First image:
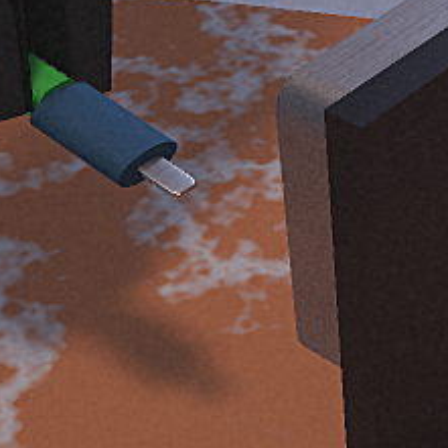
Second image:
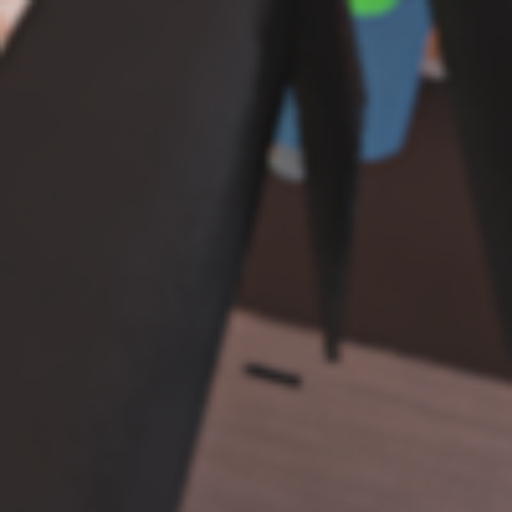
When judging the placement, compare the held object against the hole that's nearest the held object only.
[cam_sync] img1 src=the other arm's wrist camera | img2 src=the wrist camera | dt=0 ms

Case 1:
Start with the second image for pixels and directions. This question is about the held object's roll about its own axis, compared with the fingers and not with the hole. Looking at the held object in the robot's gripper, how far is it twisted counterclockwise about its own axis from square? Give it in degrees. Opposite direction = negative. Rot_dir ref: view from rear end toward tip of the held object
-16

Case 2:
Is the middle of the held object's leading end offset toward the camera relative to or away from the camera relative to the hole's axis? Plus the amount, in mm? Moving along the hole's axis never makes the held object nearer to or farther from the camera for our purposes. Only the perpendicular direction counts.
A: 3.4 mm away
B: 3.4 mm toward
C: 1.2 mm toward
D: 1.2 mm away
C
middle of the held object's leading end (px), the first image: (187, 190)
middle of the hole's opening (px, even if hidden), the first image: (345, 283)
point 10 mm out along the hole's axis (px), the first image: (297, 256)
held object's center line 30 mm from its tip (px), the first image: (64, 107)
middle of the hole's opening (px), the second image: (272, 375)
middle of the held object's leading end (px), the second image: (304, 175)
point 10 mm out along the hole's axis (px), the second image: (282, 319)
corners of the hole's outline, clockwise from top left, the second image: (244, 360), (303, 376), (301, 389), (241, 373)
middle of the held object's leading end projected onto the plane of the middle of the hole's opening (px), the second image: (268, 386)
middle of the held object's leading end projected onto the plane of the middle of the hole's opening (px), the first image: (344, 278)
